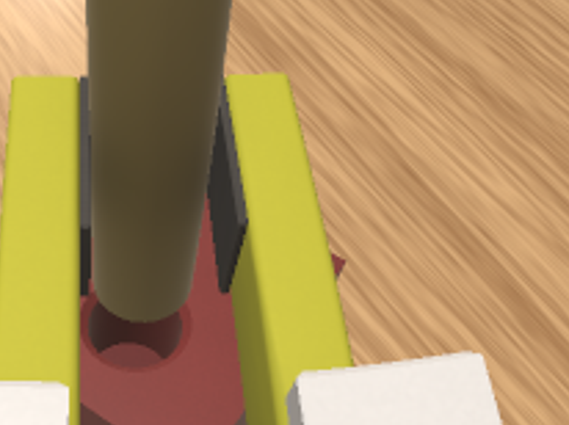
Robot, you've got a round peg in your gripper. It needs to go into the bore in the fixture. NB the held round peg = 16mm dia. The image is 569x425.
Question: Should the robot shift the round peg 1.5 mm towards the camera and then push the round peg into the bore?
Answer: No. That move goes the wrong way. Move the round peg 1.5 mm away from the camera. Then slide it straight in.
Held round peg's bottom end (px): (142, 279)
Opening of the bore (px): (135, 322)
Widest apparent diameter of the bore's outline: 95 px
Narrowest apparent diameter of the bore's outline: 81 px
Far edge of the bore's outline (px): (140, 282)
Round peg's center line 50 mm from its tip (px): (155, 61)
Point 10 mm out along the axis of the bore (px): (138, 296)
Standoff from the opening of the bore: 18.5 mm
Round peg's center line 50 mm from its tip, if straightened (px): (166, 60)
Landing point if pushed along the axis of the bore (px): (136, 329)
